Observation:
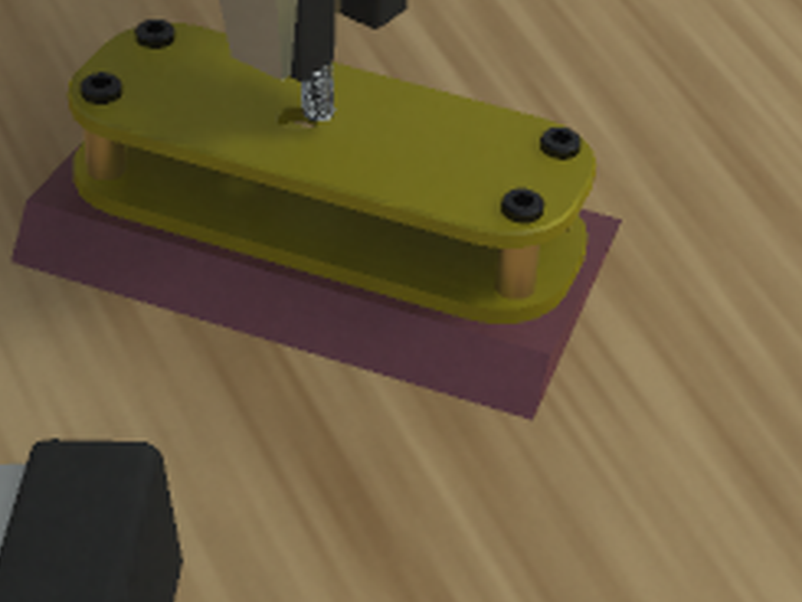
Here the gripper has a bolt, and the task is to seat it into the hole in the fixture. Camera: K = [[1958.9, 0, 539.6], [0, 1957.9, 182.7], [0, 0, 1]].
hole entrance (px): (297, 118)
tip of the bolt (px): (318, 112)
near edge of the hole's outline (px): (297, 129)
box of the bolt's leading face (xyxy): [302, 102, 335, 122]
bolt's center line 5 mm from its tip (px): (316, 80)
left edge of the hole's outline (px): (277, 117)
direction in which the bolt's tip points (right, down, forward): [-0.02, 0.74, 0.67]
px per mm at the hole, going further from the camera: 4.7
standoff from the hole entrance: 2.5 mm
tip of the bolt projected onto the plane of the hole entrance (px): (318, 129)

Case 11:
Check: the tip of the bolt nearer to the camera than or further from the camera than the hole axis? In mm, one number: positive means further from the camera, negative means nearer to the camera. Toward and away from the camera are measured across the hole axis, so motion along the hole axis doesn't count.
-2.3

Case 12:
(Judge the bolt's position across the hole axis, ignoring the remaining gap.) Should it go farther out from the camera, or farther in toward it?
Farther out from the camera, 2.3 mm.

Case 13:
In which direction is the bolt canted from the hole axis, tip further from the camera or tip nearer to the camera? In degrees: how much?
Hard to tell from this view: somewhere between 0.0° and 28.0° further. I'd look again from closer, or from another side.
